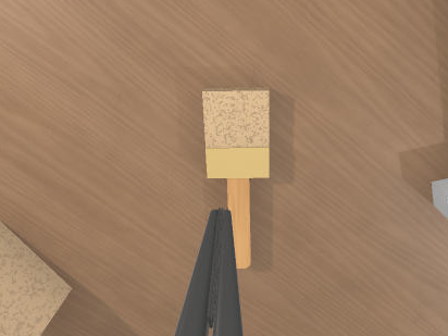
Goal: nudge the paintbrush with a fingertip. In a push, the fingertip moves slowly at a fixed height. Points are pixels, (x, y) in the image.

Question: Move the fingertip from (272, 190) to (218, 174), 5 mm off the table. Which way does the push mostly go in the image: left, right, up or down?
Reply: left

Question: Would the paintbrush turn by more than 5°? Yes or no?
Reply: Yes
